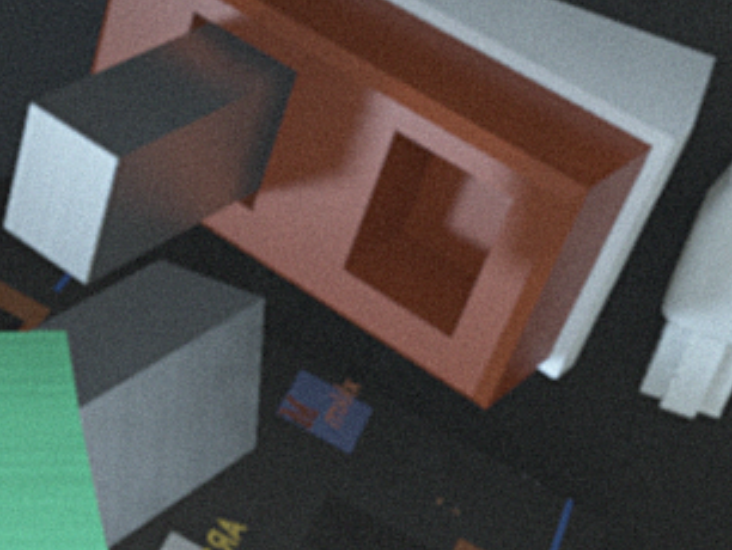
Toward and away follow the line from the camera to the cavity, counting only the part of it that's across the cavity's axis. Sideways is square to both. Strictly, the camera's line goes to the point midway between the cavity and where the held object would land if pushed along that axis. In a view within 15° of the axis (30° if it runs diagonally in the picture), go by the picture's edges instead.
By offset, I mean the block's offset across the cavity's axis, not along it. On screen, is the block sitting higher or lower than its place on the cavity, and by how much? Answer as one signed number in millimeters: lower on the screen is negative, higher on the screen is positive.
+2.0 mm
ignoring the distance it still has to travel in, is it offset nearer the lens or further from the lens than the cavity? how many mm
further from the lens, 1.9 mm
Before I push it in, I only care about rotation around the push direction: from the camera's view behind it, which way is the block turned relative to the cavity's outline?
Counterclockwise
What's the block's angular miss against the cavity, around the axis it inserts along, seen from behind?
15 degrees counterclockwise
